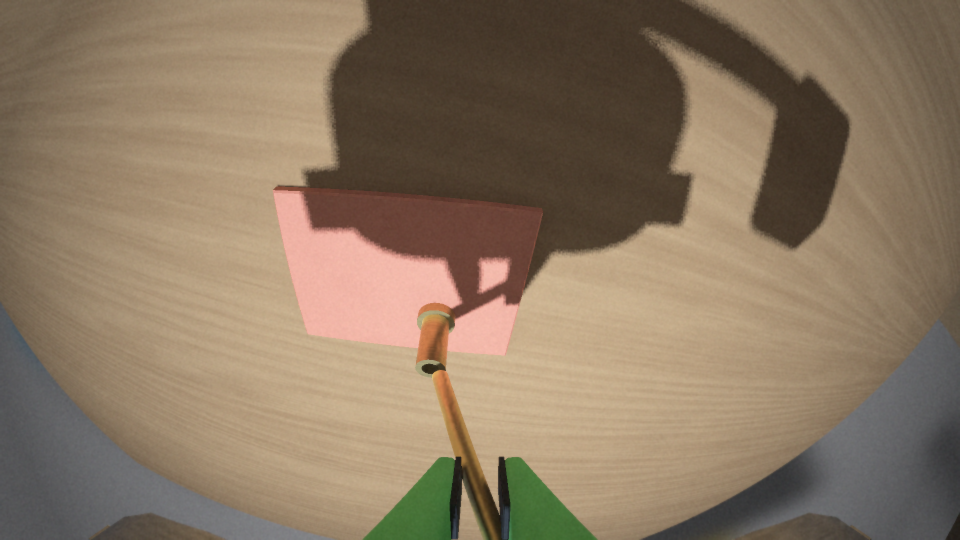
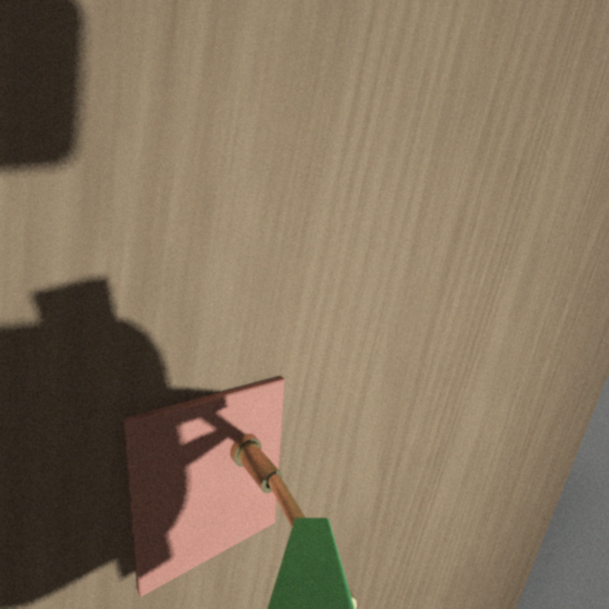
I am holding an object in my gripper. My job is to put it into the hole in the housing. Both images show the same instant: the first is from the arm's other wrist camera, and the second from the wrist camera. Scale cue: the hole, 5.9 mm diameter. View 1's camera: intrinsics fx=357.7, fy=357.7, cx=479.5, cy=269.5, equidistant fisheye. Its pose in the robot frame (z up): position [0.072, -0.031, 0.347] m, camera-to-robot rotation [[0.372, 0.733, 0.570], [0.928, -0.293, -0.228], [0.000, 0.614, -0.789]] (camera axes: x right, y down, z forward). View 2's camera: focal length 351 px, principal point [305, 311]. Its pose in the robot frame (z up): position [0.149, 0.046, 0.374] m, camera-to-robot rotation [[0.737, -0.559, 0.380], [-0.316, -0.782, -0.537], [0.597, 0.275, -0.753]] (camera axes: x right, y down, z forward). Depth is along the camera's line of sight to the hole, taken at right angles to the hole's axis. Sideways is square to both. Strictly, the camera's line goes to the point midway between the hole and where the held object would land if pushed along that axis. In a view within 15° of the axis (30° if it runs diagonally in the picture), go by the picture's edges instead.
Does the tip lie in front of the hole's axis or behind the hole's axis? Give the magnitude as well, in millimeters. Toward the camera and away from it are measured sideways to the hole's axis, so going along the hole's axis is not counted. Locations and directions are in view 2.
3.2 mm in front

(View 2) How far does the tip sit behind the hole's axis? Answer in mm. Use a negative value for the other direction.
-3.2

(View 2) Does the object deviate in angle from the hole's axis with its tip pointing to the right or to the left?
Right

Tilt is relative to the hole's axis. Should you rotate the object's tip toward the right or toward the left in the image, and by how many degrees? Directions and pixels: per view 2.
Toward the left, 5°

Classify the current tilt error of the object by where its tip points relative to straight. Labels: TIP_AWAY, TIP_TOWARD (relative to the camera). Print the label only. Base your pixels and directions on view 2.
TIP_AWAY

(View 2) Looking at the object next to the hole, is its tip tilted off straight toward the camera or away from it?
Its tip is tilted off away from the camera.
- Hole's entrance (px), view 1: [430, 369]
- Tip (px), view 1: [439, 376]
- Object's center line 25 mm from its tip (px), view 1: [457, 432]
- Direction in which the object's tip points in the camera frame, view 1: [-0.28, -0.39, 0.88]
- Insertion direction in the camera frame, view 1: [0.00, -0.61, 0.79]
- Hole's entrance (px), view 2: [272, 482]
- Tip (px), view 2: [274, 480]
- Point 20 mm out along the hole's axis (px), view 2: [300, 517]
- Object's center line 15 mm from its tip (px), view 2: [286, 501]
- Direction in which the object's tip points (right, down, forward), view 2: [-0.36, -0.05, 0.93]
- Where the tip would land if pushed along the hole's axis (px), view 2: [271, 476]
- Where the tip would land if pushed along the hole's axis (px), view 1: [440, 368]
